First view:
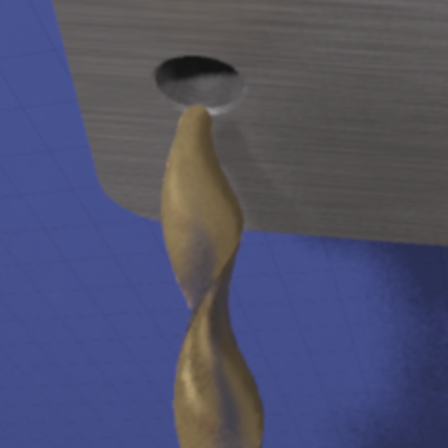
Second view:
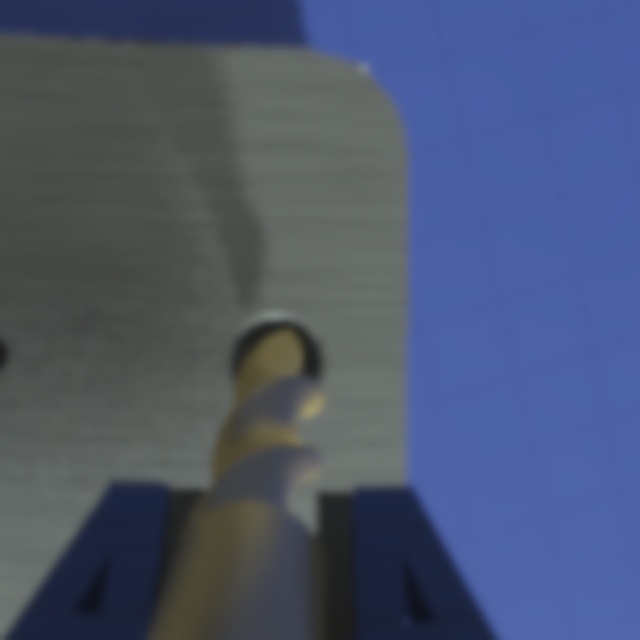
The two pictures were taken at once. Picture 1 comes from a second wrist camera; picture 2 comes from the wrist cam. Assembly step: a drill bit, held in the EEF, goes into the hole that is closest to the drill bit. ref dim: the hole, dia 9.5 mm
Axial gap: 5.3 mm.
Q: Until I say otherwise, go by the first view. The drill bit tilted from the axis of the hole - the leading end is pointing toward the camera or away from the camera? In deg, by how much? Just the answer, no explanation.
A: 5° away
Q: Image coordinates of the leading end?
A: [194, 129]
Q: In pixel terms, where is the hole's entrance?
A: [198, 86]
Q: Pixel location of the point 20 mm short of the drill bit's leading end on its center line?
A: [209, 300]
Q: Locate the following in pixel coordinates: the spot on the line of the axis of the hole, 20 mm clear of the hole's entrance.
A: [178, 256]
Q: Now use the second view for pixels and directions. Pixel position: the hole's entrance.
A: [277, 362]
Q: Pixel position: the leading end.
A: [283, 370]
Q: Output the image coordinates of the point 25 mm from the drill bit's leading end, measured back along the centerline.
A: [271, 439]
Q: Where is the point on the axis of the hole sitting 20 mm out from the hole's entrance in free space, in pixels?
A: [308, 394]
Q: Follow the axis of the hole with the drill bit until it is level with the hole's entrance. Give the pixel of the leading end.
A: [276, 362]
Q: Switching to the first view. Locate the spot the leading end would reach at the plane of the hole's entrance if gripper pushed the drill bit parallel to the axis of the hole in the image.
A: [199, 86]
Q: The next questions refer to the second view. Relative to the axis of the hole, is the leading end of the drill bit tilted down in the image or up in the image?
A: Up
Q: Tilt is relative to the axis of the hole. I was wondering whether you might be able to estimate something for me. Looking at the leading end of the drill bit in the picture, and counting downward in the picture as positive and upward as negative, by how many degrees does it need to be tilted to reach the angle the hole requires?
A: +4°
